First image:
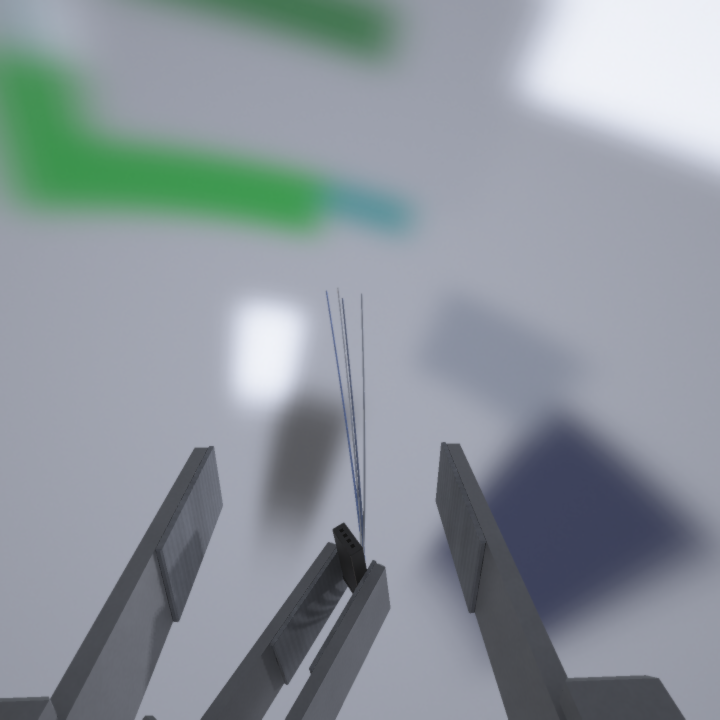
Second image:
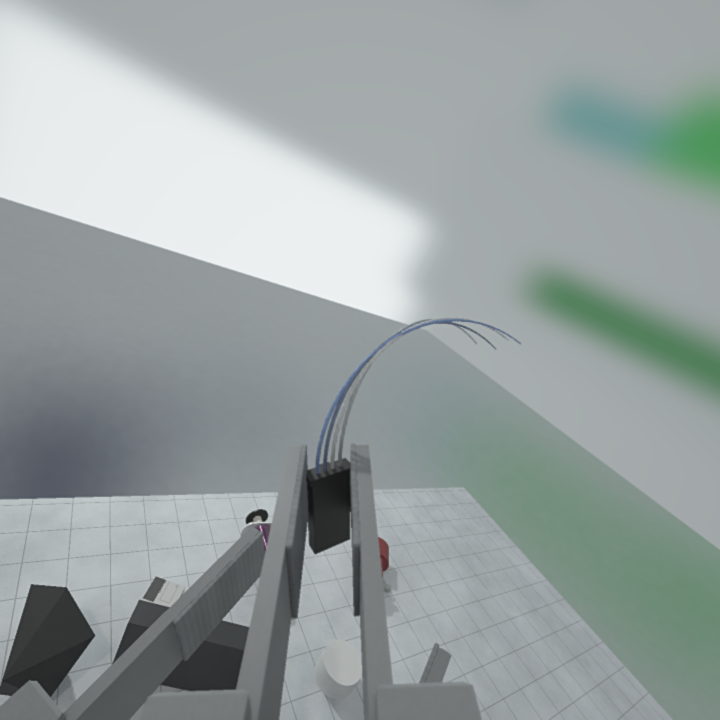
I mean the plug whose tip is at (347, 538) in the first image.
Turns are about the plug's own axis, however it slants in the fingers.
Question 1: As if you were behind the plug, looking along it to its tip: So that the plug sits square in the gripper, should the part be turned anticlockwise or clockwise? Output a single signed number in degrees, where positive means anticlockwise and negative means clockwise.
-28
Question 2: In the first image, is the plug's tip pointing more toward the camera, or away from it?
Toward
